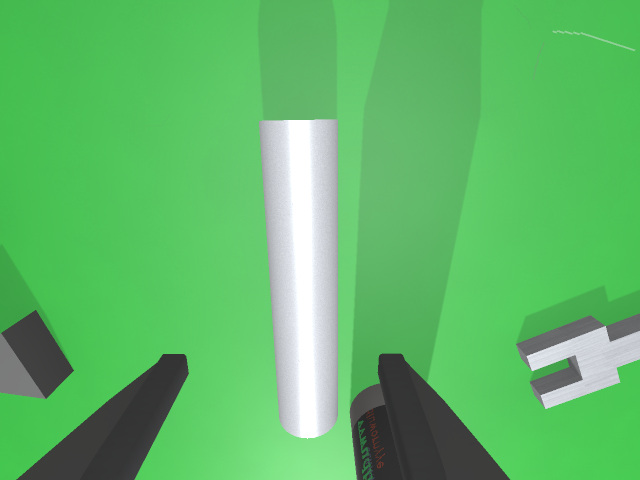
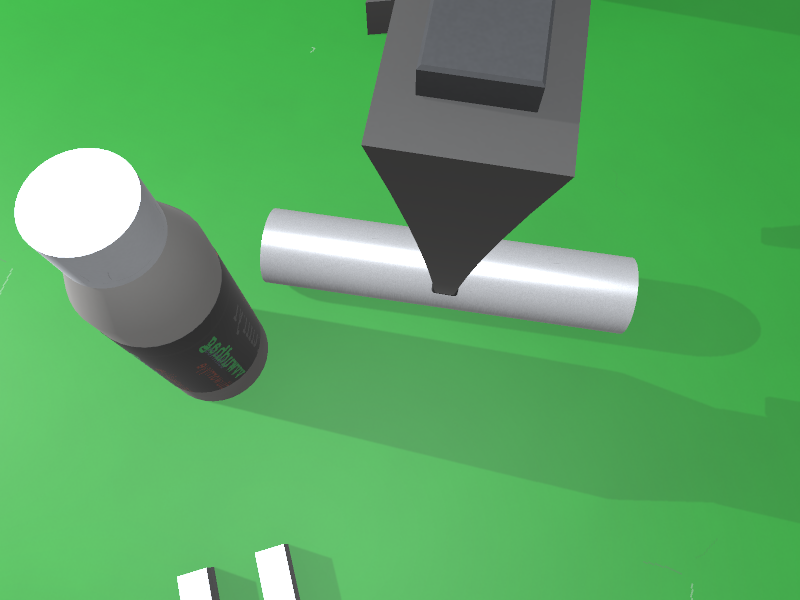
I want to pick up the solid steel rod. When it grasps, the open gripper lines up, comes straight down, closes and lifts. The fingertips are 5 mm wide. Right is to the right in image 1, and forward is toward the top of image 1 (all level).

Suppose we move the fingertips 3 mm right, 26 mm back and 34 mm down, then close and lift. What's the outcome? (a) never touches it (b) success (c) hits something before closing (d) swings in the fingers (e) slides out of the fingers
a

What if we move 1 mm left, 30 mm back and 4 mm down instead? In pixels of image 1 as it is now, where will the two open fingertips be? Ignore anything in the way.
(201, 430) and (369, 430)

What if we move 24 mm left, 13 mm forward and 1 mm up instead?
(96, 327) and (297, 327)
